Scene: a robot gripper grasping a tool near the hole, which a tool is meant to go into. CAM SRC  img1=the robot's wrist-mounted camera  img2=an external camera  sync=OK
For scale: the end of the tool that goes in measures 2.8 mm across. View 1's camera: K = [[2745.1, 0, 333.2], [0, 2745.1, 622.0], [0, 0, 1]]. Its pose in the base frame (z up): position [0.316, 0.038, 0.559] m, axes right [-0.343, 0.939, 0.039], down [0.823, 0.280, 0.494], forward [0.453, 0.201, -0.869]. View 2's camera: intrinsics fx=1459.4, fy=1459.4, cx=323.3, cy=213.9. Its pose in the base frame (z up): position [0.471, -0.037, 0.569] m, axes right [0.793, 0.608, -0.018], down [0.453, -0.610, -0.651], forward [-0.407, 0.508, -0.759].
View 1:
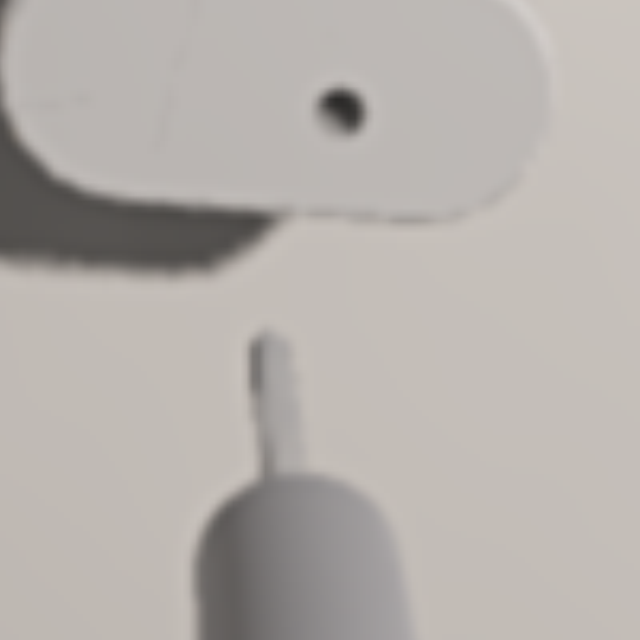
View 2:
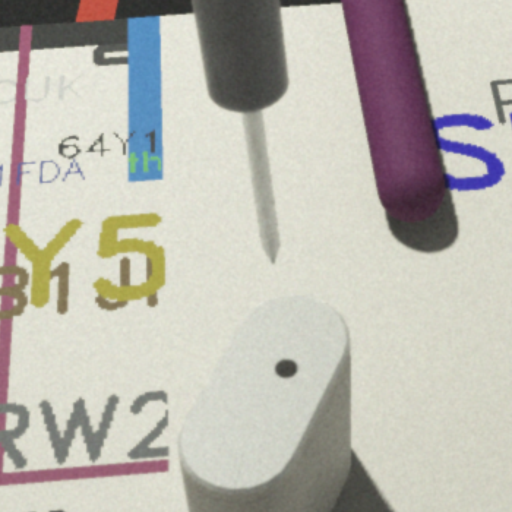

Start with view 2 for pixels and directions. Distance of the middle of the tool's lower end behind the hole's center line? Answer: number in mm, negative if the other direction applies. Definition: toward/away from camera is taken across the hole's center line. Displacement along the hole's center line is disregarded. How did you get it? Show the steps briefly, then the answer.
View 2: tip at x=273, y=263, hole at x=286, y=368
View 1: tip at x=266, y=330, hole at x=340, y=113
Let g be the gap along the axis, d the offset away from view 2's camera, and s the offset to the right in view 2
s ≈ -0.9 mm
In view 2 it looks 15.7 mm out along the axis: 0.57 g + 0.82 d = 15.7
In view 1 it looks -6.3 mm across the axis (right is positive): 0.97 d + 0.26 s = -6.3
Solving: g = 36.5 mm, d = -6.3 mm
Answer: -6.3

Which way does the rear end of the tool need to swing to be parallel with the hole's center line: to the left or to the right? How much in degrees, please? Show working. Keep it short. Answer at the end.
Tip at x=273, y=263
30 mm back along its center line: x=252, y=115
If it were straight, that would be at x=263, y=122
The difference has a component of 10.7 px to the left
At about 7.5 px/mm, that's 10.7 / 7.5 = 1.4 mm
Its rear end leans asin(1.4 / 30) = 3° that way, so its tip points to the right
Answer: 3° right

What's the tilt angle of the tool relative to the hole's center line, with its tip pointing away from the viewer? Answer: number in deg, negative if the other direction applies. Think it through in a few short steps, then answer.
If it were straight, the tool would be seen about 39° from end-on
It's seen about 42° from end-on
Its rear end leans 42 - 39 = 3° away from the viewer, so its tip points toward the viewer
Answer: -3
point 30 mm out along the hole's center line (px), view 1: x=359, y=267
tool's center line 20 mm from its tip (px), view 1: x=282, y=452
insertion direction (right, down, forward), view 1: [-0.04, -0.49, 0.87]
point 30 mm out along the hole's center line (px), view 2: x=279, y=258
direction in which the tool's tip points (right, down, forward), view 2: [0.07, 0.68, 0.73]
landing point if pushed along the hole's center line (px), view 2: x=283, y=399
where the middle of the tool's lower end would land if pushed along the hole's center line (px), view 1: x=258, y=133

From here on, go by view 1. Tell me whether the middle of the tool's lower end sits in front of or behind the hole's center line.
behind

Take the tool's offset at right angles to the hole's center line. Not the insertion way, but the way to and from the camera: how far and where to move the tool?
1.0 mm closer to the camera
